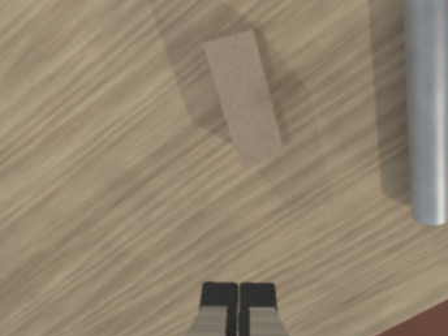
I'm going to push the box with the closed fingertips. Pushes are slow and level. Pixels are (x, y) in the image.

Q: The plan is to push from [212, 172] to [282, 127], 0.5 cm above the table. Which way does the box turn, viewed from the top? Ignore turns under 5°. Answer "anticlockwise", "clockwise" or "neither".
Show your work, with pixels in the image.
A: In the image, it goes mostly right.
The center of mass is at [246, 96].
The push's line passes below the center of mass.
Pushing right, below the center of mass, turns it counterclockwise.
Answer: anticlockwise
